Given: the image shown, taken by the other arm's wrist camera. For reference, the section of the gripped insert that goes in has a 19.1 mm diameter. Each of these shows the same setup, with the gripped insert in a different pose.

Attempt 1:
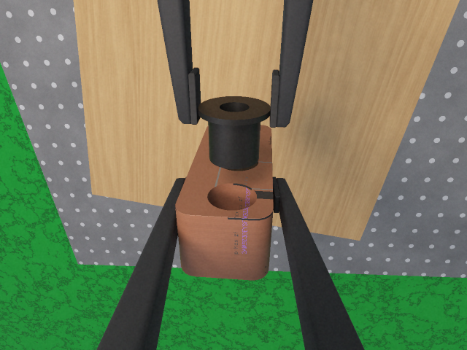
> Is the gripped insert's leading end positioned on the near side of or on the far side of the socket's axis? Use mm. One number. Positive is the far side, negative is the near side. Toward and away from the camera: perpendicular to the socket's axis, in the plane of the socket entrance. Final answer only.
1.8

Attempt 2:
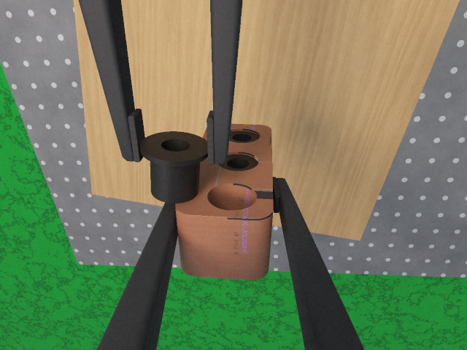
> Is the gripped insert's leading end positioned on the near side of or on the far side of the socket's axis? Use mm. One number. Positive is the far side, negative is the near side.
3.9

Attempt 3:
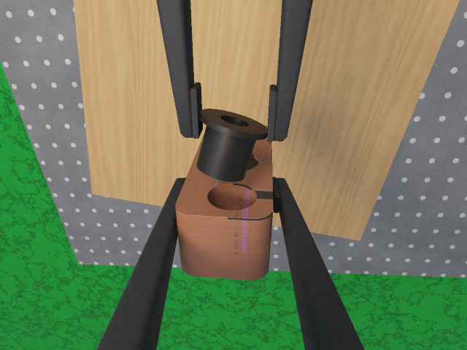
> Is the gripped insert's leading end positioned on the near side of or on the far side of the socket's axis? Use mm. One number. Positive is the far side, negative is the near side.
-0.5

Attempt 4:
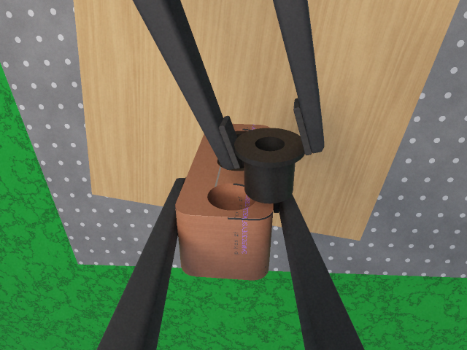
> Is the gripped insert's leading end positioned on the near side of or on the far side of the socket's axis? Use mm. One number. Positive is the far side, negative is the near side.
-0.5

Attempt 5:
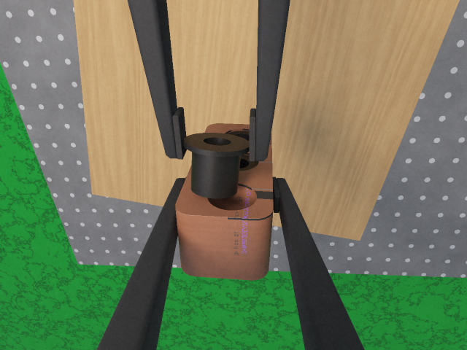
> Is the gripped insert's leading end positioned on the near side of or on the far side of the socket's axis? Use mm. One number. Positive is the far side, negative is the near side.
3.1

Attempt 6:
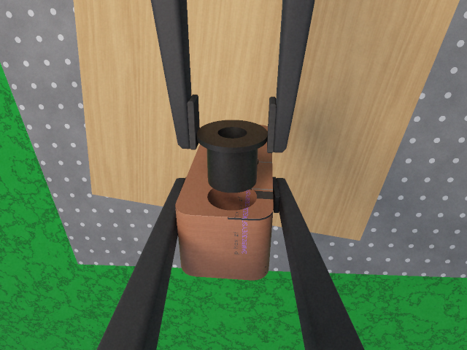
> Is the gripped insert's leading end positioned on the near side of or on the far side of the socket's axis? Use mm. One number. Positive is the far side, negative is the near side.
0.0

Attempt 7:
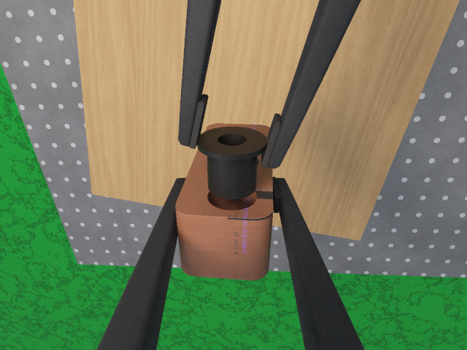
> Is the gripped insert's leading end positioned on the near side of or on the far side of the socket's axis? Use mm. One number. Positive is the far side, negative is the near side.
-0.2

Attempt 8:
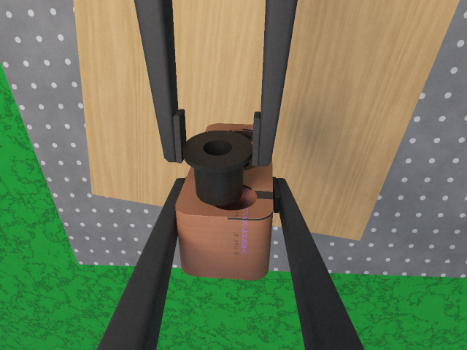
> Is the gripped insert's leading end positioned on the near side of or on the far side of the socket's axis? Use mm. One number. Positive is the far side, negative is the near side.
0.8
